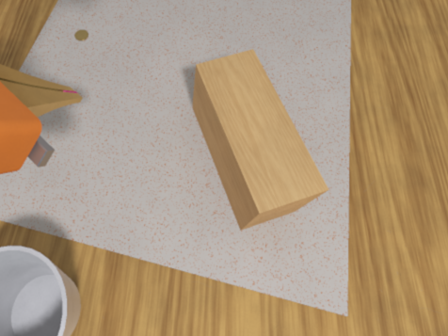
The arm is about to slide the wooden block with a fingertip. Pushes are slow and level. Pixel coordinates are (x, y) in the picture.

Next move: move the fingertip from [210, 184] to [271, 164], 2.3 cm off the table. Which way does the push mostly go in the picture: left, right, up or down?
right

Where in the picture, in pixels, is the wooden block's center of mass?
[246, 140]

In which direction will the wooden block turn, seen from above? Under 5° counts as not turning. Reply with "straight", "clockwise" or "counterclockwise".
counterclockwise
